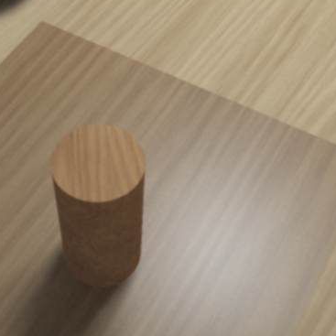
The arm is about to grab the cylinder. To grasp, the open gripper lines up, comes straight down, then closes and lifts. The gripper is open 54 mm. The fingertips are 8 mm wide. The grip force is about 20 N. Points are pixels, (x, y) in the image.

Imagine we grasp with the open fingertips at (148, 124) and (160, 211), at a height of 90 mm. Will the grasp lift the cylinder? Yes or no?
No
